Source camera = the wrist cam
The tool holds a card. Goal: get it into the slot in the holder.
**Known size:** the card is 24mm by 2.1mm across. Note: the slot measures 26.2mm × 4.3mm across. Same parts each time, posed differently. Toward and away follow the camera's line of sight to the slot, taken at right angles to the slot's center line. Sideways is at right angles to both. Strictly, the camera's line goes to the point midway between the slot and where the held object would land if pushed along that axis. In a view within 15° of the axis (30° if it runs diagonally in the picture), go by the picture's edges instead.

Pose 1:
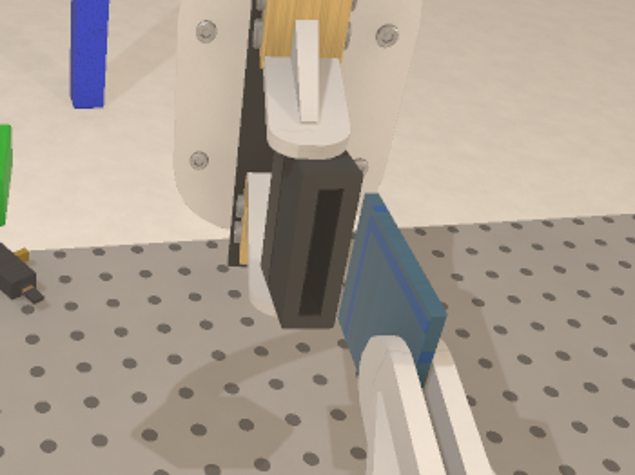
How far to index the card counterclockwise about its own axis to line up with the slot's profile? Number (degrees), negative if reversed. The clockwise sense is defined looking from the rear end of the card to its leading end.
0
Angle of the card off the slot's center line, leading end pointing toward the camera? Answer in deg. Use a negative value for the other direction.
+1
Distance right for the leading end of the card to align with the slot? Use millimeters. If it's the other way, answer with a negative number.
-5.2
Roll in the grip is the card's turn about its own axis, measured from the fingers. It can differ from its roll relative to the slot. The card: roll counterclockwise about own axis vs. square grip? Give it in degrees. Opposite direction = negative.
0
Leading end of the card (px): (356, 258)
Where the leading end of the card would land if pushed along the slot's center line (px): (338, 226)

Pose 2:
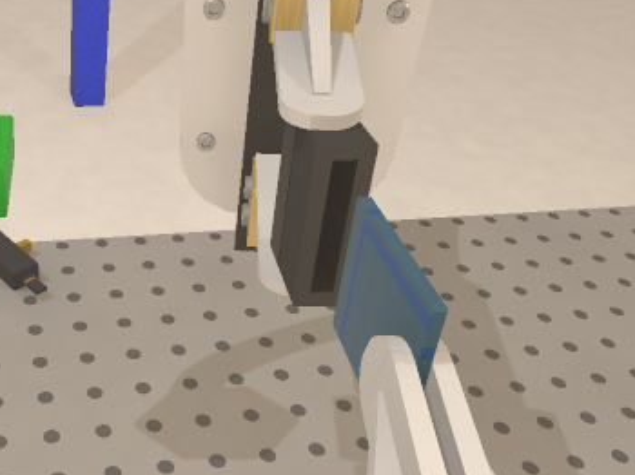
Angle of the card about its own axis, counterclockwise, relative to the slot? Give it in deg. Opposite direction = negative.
0
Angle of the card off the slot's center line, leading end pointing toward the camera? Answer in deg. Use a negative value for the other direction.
0
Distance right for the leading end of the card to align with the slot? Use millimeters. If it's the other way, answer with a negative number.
0.0
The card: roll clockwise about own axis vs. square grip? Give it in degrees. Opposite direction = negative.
0
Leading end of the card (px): (350, 263)
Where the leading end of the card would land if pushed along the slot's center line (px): (332, 230)

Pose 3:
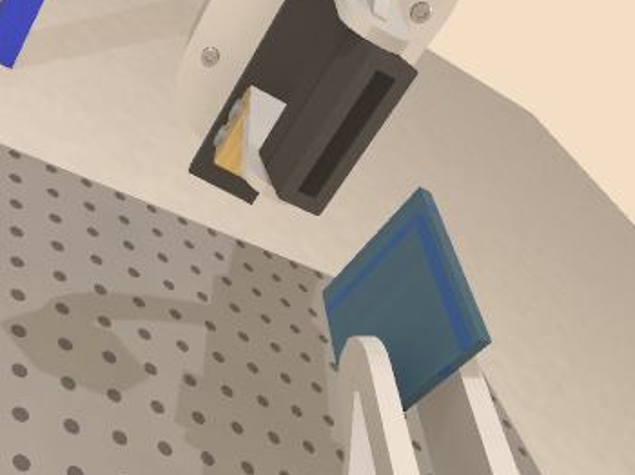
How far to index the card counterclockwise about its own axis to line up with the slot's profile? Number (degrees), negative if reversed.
0
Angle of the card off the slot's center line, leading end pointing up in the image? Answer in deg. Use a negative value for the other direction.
+10
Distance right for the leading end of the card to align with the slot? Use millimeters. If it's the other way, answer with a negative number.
+2.9
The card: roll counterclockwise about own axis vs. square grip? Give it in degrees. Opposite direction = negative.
-26
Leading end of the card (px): (372, 244)
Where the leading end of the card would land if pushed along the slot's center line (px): (324, 166)

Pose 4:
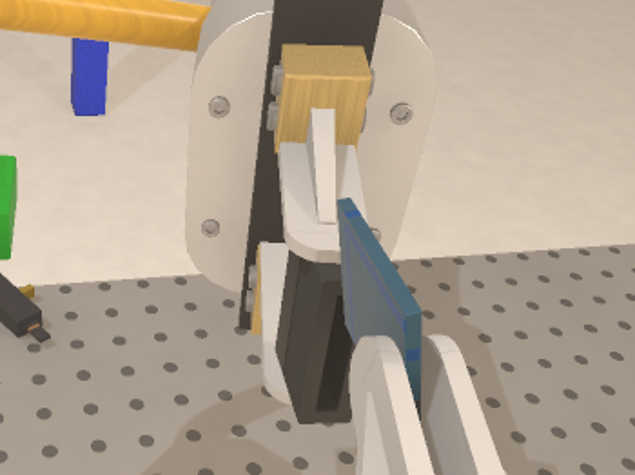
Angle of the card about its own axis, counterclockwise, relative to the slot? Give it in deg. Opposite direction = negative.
+13
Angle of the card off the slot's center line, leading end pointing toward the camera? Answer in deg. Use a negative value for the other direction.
0
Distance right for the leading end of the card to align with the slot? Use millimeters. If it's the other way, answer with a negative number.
-8.0
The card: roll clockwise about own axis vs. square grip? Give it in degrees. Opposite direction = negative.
-13
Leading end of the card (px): (347, 263)
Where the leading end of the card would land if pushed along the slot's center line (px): (346, 262)

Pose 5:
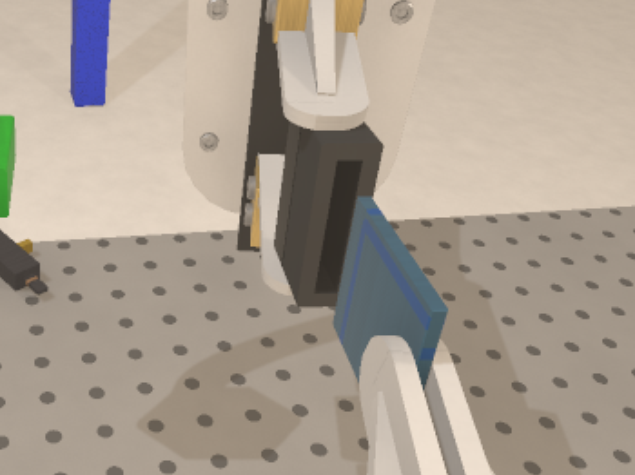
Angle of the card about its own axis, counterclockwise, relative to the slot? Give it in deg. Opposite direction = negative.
0
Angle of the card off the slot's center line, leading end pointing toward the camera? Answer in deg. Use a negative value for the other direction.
0
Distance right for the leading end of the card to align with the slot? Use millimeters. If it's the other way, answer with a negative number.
+0.6
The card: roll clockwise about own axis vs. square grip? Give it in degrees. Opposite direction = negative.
0
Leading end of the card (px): (350, 263)
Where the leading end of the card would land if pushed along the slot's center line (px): (332, 230)

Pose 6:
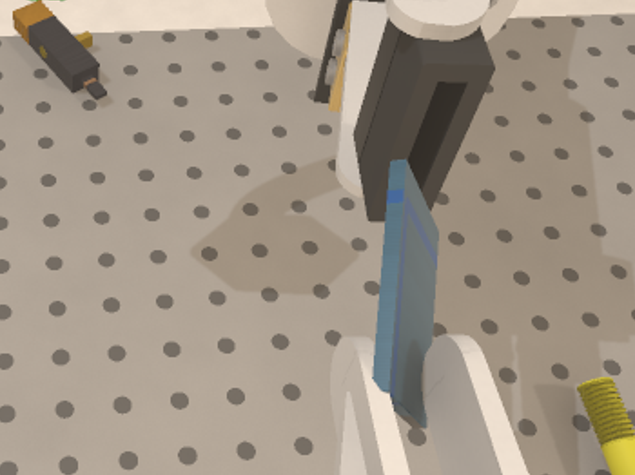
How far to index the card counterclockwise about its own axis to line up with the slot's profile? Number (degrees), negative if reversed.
-29
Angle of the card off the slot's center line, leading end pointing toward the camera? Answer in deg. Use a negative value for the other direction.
+17
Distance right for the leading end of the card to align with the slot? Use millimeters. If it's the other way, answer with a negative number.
+2.5
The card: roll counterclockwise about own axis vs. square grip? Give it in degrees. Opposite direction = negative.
+32
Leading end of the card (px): (416, 198)
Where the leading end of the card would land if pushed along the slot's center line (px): (402, 135)

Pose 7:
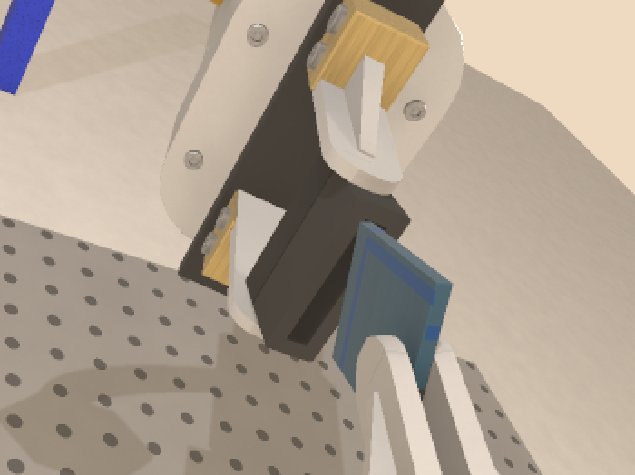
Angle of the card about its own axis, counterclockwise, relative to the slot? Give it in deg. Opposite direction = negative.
+18
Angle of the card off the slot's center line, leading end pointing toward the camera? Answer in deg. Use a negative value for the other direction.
-12
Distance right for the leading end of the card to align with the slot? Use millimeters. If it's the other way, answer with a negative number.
-2.1
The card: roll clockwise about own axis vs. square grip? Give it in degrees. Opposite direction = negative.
+5
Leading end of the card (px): (351, 291)
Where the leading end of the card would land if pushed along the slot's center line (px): (342, 275)

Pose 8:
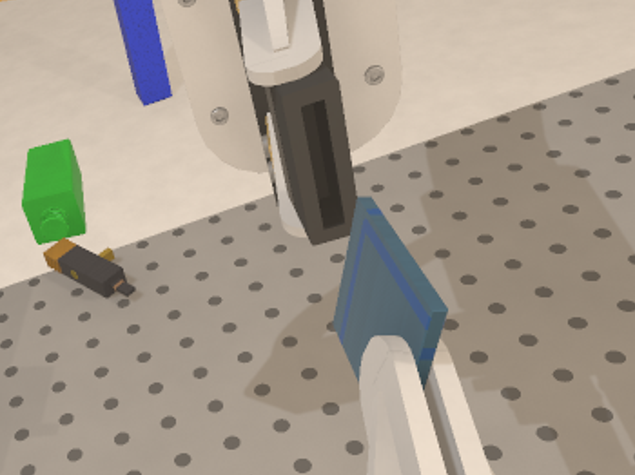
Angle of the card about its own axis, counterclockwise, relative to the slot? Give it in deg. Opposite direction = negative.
-18
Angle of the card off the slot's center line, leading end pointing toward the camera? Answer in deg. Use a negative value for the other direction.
0
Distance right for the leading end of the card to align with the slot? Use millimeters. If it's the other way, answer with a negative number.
+4.1
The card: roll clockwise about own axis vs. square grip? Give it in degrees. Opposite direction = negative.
0
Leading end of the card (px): (350, 263)
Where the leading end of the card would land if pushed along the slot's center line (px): (312, 193)
